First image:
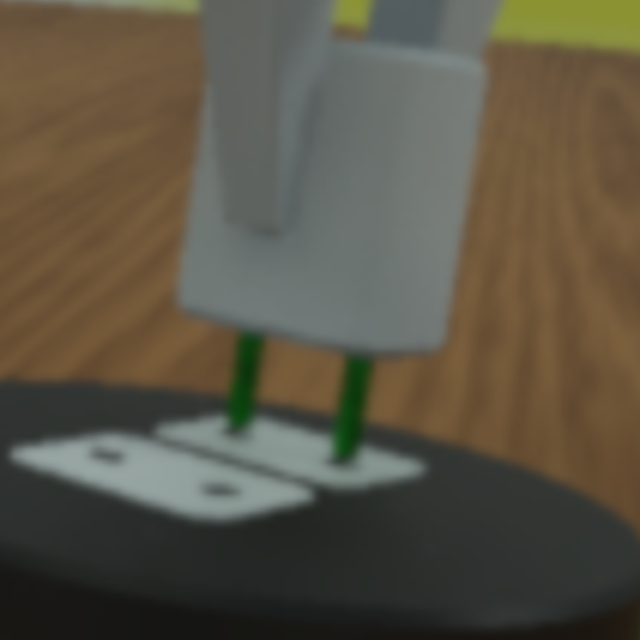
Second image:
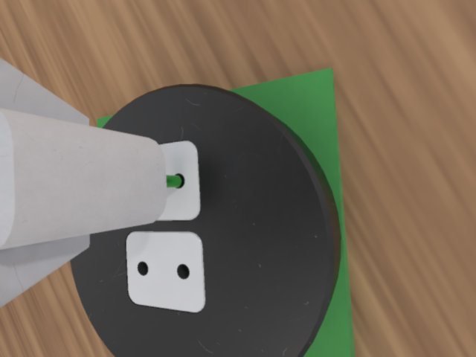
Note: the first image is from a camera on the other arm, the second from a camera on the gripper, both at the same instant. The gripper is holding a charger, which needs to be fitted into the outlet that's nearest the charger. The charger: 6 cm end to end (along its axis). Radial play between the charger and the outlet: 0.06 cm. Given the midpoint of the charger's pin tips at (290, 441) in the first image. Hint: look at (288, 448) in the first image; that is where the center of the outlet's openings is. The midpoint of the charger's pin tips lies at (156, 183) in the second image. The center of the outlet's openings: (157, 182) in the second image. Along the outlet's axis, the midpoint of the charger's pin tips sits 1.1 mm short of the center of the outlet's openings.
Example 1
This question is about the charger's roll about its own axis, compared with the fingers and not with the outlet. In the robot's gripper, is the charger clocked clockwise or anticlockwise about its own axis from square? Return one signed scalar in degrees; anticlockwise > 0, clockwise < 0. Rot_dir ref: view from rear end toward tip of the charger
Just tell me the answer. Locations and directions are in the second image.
4
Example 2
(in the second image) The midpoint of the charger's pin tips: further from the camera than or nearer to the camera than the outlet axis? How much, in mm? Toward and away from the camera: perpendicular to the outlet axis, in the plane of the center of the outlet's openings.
nearer, 0.2 mm
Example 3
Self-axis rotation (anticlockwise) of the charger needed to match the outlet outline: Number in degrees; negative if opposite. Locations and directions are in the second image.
0
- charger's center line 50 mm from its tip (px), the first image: (340, 111)
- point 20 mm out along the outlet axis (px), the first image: (308, 318)
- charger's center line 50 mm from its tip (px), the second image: (5, 182)
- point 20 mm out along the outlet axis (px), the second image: (116, 182)
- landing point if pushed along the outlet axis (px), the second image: (158, 183)
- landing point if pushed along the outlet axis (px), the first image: (289, 448)
